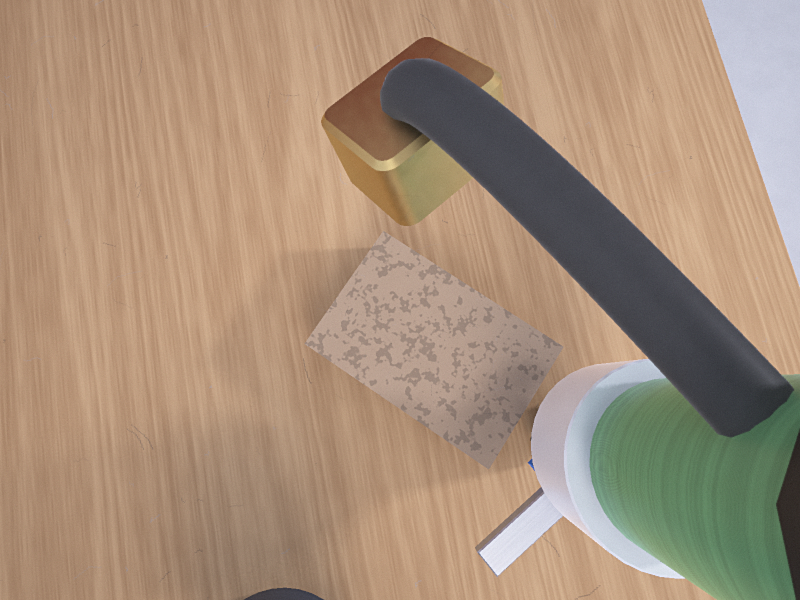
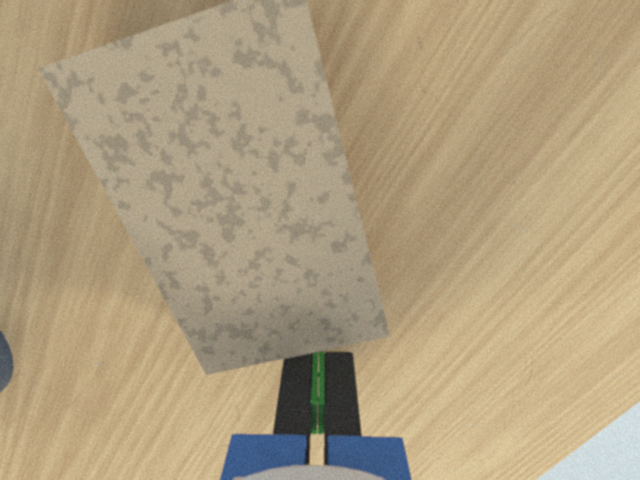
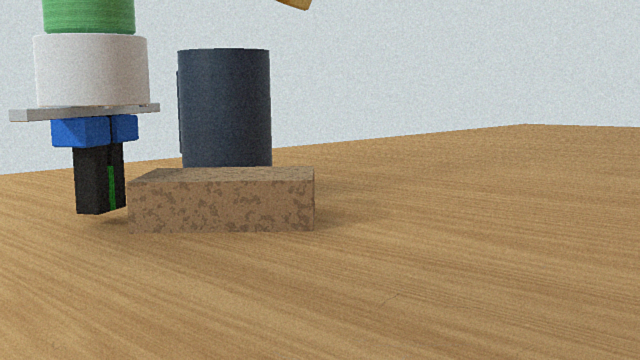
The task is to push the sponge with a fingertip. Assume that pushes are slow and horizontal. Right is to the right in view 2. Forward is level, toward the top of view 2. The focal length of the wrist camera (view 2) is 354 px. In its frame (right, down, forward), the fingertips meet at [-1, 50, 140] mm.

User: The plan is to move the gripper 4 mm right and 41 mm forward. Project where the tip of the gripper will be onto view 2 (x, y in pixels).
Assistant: [330, 276]

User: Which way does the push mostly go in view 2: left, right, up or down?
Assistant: up

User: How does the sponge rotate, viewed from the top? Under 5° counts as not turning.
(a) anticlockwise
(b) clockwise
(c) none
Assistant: a
